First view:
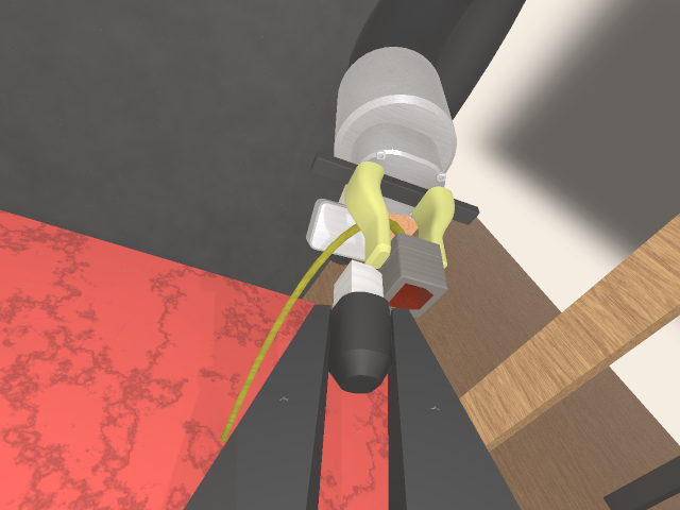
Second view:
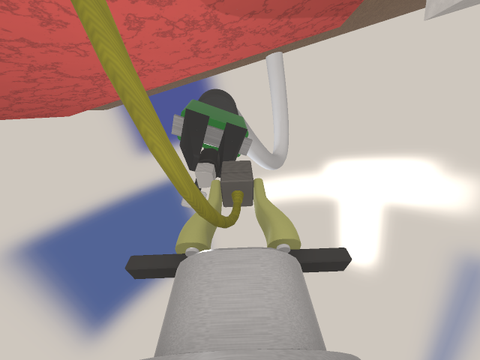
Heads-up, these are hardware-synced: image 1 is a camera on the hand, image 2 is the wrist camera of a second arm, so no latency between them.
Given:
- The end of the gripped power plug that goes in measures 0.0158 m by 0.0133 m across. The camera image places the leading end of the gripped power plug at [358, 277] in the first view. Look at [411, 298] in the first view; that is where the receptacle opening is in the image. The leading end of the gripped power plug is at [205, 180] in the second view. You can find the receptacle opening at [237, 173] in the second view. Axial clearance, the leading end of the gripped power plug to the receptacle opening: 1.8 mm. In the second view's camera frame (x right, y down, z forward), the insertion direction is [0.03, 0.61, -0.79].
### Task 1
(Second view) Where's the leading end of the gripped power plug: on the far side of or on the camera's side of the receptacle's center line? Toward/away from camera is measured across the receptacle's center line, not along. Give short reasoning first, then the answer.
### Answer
The second view: tip at [205, 180], receptacle at [237, 173]
The first view: tip at [358, 277], receptacle at [411, 298]
Let g be the gap along the axis, d the offset away from the second view's camera, and s the offset to the right in the second view
s ≈ -24.2 mm
In the second view it looks -4.7 mm out along the axis: 0.58 g - 0.8 d - 0.13 s = -4.7
In the first view it looks -9.6 mm out along the axis: 0.82 g - 0.52 d + 0.21 s = -9.6
Solving: g = 1.3 mm, d = 10.8 mm
So: far side
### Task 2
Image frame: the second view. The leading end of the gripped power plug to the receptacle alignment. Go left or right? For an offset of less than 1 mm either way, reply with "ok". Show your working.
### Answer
Tip at [205, 180], receptacle at [237, 173]
Gap along the axis ≈ 1.8 mm
Pushed straight in, it lands at [204, 181]
Its miss has a component of 31.3 px left
Scale that way ≈ 1.29 px/mm
Offset = 31.3 / 1.29 = 24.3 mm
So: right
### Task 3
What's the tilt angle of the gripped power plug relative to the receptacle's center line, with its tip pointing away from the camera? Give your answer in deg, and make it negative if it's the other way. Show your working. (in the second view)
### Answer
Tip at [205, 180]
30 mm back along its center line: [209, 161]
If it were straight, that would be at [209, 160]
The difference has a component of 0.4 px away from the camera
At about 0.91 px/mm, that's 0.4 / 0.91 = 0.4 mm
Its rear end leans asin(0.4 / 30) = 1° that way, so its tip points towards the camera
So: -1
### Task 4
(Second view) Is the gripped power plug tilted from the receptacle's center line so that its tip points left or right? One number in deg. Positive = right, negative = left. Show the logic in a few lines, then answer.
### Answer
Tip at [205, 180]
30 mm back along its center line: [209, 161]
If it were straight, that would be at [209, 160]
The difference has a component of 0.2 px right
At about 1.08 px/mm, that's 0.2 / 1.08 = 0.2 mm
Its rear end leans asin(0.2 / 30) = 0° that way
So: 0
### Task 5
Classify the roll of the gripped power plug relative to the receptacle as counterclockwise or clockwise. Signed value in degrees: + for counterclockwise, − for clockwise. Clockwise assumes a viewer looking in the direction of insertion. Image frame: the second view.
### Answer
-2
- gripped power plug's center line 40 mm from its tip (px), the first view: [360, 380]
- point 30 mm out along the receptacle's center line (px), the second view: [236, 154]
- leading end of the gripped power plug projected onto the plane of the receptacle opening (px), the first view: [358, 273]
